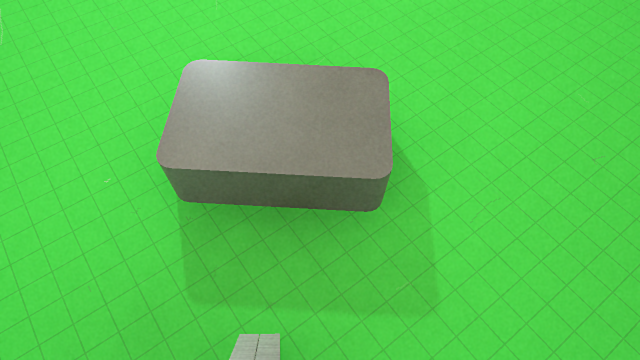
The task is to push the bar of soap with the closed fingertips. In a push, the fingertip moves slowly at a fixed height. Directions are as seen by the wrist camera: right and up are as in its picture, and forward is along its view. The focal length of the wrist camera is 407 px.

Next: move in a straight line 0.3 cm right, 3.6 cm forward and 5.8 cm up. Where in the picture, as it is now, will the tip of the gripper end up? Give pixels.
[281, 161]

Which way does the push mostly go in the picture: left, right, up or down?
up

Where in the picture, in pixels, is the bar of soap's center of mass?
[282, 133]

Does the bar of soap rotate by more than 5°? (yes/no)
no

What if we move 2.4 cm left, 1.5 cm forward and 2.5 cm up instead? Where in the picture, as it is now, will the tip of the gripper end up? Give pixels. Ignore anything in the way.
[195, 259]

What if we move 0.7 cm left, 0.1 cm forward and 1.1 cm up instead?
[238, 313]
